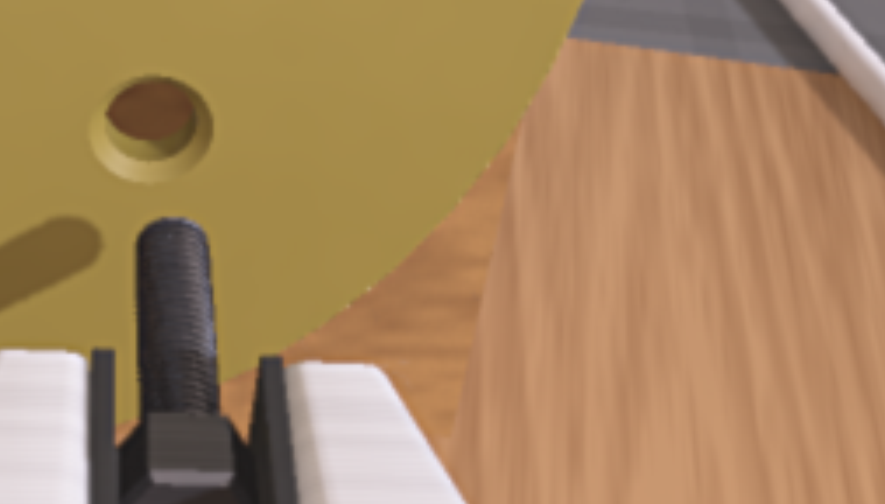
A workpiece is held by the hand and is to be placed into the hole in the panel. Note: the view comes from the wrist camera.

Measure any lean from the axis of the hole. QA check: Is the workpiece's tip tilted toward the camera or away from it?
The tip is tilted 2° toward the camera.
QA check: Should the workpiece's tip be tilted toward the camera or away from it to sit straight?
The tip should be tilted 2° away from the camera.
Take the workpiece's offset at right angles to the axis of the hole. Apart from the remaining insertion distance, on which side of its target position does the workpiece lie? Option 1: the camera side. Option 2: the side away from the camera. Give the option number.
2
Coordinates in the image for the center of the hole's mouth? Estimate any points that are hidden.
(151, 130)
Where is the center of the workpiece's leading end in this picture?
(171, 244)
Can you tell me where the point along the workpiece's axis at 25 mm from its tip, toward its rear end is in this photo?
(182, 471)
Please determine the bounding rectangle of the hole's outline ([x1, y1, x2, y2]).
[105, 89, 198, 170]
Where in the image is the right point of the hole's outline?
(198, 126)
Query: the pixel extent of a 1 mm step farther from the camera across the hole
11.0
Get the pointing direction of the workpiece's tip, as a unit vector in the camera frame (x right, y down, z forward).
[-0.03, -0.70, 0.71]
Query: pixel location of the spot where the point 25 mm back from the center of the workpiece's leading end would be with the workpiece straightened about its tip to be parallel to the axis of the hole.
(192, 461)
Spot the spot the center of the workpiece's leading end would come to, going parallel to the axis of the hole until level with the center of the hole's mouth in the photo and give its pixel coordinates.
(167, 196)
